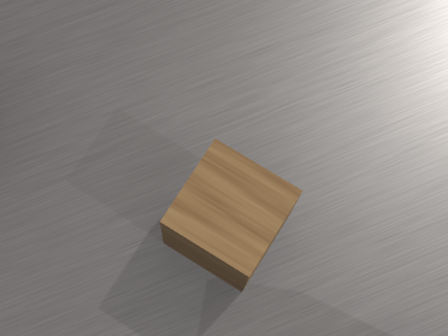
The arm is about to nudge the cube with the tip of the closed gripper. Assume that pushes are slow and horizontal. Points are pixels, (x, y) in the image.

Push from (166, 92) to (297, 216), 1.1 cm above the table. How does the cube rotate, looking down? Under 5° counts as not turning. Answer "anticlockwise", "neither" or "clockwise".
clockwise
